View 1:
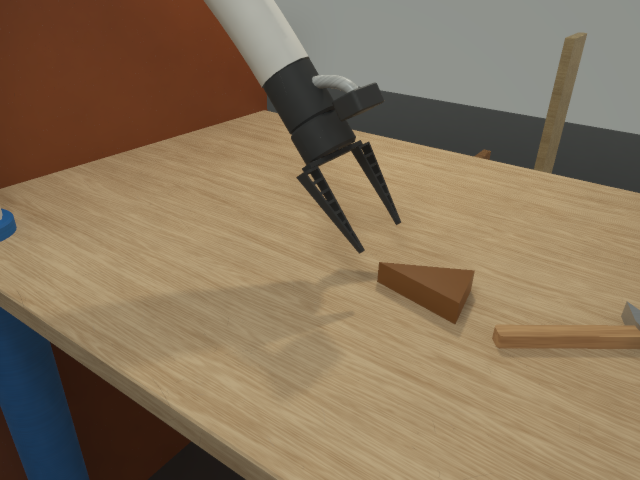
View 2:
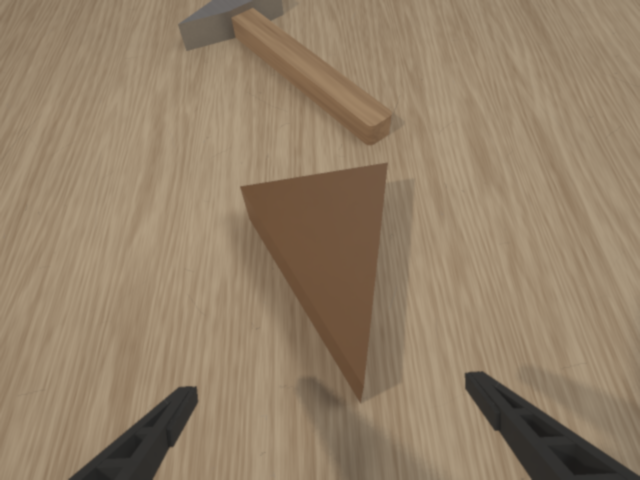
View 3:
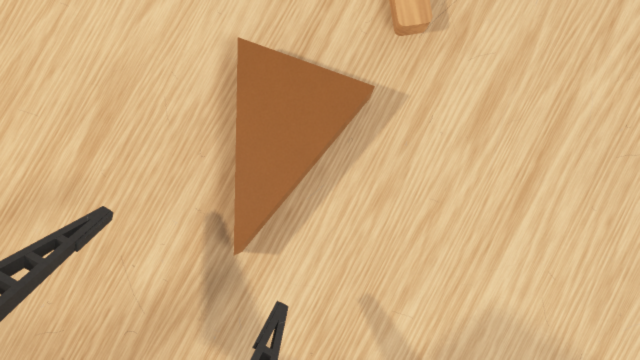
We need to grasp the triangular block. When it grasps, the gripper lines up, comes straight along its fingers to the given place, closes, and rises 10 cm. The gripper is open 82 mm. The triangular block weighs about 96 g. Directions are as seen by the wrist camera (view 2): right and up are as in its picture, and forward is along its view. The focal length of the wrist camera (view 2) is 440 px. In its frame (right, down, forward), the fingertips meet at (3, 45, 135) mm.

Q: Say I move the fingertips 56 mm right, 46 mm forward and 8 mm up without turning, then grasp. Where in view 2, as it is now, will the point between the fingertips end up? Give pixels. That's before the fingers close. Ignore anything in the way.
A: (464, 330)

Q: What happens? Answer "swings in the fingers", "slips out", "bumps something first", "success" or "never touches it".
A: bumps something first
